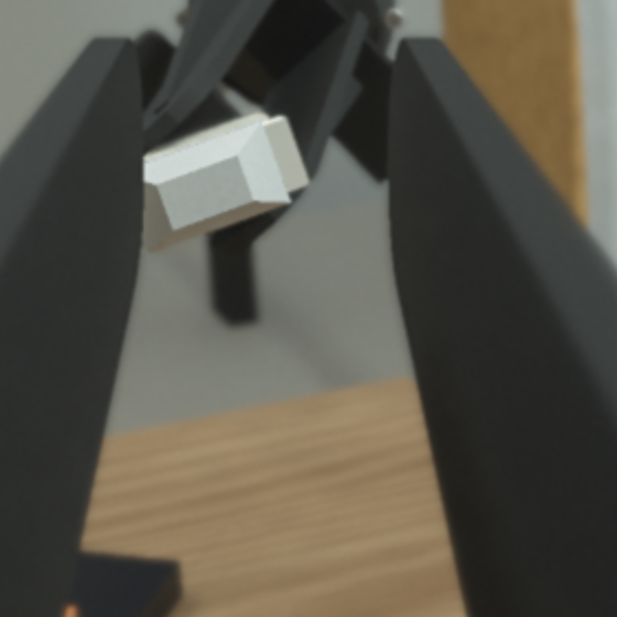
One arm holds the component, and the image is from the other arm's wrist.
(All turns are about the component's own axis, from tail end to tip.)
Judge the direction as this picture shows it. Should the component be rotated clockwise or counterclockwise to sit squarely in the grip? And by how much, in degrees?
Counterclockwise, 24.8°
